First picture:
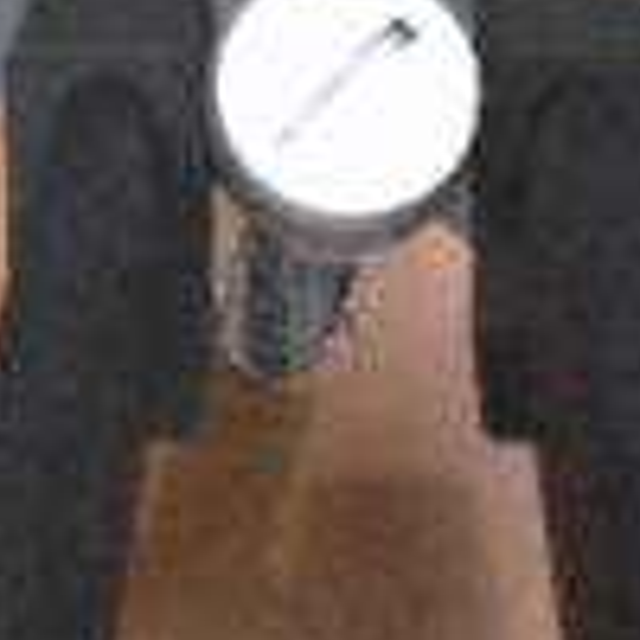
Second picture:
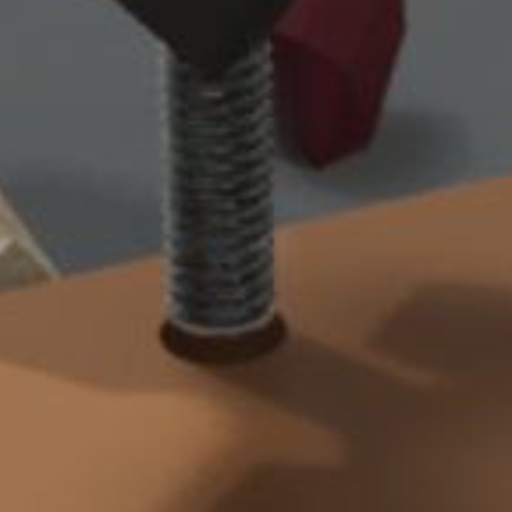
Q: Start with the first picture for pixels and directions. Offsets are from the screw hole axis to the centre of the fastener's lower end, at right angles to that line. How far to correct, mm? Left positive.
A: -1 mm
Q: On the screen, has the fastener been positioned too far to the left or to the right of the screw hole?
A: It has been positioned too far to the left.
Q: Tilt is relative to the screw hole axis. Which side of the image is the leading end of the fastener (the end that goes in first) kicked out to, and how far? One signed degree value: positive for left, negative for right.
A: 6°
